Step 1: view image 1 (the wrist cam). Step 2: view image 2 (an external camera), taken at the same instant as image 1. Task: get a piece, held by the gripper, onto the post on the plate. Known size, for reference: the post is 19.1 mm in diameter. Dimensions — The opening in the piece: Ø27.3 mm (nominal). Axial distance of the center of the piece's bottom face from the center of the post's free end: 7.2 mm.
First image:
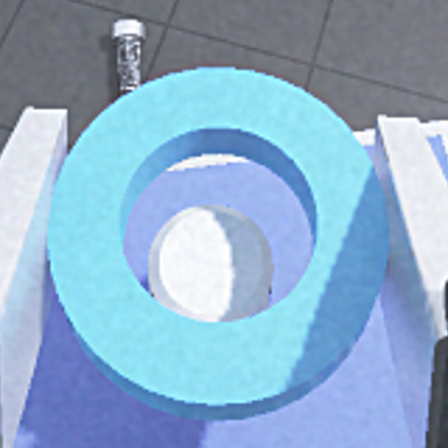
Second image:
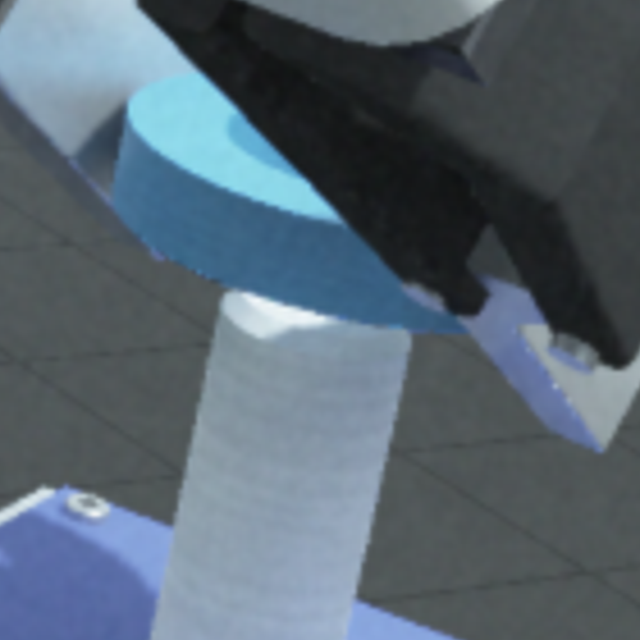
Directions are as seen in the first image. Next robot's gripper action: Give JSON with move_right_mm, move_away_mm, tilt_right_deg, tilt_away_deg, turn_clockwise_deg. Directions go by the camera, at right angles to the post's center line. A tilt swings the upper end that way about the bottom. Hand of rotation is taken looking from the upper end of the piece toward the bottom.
{"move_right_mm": -1.0, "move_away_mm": -0.1, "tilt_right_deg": 0, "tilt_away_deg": 0, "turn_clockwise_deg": 0}
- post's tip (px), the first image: (210, 261)
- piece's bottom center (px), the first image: (218, 243)
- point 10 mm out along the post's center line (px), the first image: (211, 236)
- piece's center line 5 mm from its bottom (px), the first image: (218, 230)
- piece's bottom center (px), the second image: (343, 241)
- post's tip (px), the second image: (319, 305)
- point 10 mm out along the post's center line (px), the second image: (340, 211)
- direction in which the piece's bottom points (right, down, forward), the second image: [-0.16, 0.95, 0.28]
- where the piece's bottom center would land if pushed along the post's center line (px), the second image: (328, 308)
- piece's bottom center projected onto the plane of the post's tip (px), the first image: (217, 260)
